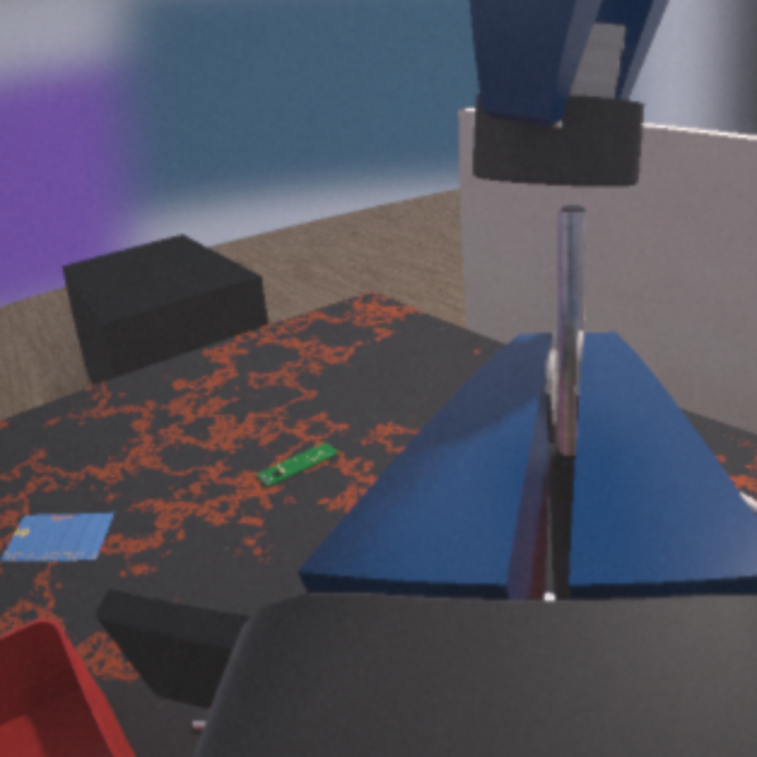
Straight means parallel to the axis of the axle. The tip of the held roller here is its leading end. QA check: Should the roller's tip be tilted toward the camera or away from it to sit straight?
The tip should be tilted 5° away from the camera.
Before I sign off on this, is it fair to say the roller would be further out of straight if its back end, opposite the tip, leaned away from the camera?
Yes
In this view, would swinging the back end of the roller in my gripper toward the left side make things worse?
No
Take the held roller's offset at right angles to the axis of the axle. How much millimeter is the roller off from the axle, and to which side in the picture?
3.9 mm to the left
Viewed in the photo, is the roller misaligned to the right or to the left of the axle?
Left
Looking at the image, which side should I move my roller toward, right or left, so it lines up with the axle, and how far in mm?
Right, 3.9 mm
